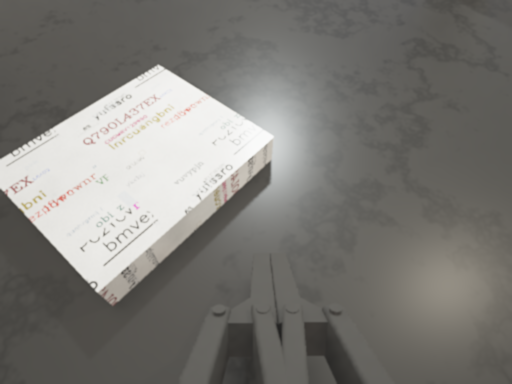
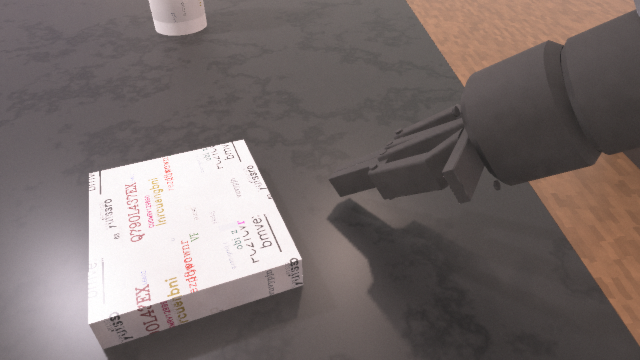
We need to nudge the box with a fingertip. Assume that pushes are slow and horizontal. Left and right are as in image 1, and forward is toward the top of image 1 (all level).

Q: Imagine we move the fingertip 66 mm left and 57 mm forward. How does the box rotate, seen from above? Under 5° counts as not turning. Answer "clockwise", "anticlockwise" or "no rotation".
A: no rotation

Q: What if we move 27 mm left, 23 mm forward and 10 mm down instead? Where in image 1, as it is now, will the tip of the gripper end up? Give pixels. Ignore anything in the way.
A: (217, 232)
